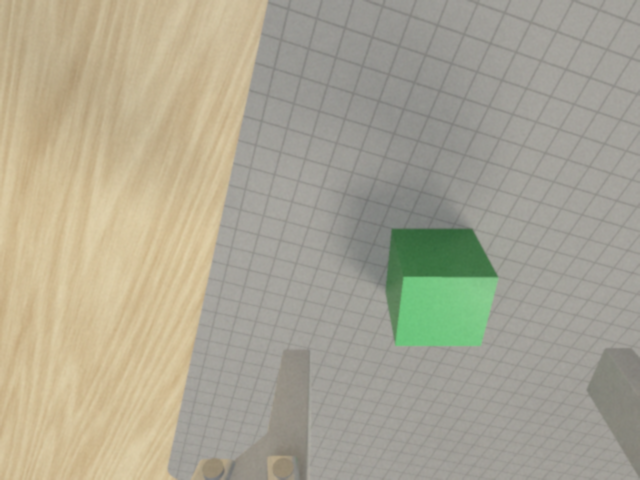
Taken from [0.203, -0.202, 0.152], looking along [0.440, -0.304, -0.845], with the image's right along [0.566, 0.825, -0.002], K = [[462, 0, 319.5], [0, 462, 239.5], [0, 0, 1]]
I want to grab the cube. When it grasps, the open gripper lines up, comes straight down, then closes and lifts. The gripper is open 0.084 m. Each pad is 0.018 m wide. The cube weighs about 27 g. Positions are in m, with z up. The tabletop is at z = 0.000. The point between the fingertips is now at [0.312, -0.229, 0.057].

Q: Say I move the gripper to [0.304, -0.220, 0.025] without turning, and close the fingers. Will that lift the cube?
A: Yes
